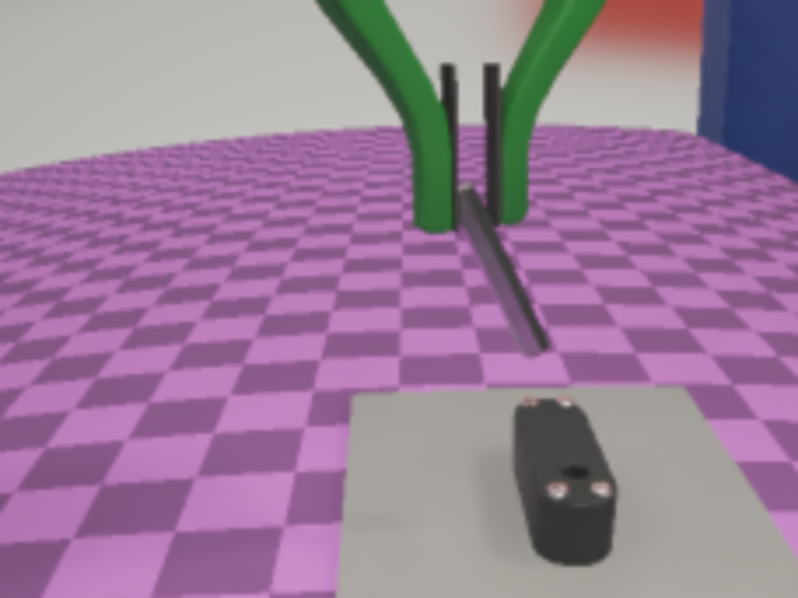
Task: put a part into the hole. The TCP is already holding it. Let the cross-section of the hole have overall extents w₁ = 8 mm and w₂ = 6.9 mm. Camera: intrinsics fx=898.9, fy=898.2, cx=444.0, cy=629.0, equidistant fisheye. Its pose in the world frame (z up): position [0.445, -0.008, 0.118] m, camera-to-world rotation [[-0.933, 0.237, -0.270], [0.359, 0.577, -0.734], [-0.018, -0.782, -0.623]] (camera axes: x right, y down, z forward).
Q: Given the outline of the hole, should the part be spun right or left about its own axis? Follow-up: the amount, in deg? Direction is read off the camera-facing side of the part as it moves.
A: Can't tell exactly from this view: probably between 26 deg left and 26 deg right. A closer look or another angle would help.
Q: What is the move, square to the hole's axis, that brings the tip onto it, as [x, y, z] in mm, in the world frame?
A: [-9.0, 5.9, 0.0]
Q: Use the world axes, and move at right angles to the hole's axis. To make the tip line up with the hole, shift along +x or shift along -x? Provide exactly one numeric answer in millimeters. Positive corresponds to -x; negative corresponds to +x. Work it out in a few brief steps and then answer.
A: Move right ≈ 10.7 mm, along [-0.88, 0.48, 0.00]
Move farther from the camera ≈ -0.9 mm, along [-0.48, -0.88, 0.00]
x: 10.7 × -0.88 + -0.9 × -0.48 = -9.0 mm
=> +9.0
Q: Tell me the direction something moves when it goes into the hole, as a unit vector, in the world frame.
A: [0.00, 0.00, -1.00]
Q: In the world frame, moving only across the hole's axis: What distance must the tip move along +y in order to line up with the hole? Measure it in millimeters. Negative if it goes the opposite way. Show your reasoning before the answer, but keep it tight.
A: Move right ≈ 10.7 mm, along [-0.88, 0.48, 0.00]
Move farther from the camera ≈ -0.9 mm, along [-0.48, -0.88, 0.00]
y: 10.7 × 0.48 + -0.9 × -0.88 = 5.9 mm
=> +5.9
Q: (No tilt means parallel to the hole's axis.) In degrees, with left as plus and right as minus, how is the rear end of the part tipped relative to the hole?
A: +25°
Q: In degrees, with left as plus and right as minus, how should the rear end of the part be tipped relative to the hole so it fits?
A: -25°
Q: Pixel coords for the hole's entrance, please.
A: x=575, y=470
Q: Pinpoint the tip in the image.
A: x=537, y=351
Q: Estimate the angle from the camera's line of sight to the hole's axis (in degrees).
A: 62 deg
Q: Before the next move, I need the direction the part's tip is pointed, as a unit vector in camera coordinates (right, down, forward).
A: [0.44, 0.71, 0.55]
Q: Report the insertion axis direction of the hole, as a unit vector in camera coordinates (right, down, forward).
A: [0.02, 0.78, 0.62]
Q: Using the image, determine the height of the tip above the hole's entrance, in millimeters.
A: 30.9 mm
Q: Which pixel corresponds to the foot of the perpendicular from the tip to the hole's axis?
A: x=582, y=355
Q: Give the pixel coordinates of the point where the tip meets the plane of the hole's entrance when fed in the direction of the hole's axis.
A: x=533, y=466
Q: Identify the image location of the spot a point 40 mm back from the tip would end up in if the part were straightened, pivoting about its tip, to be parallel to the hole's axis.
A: x=541, y=186
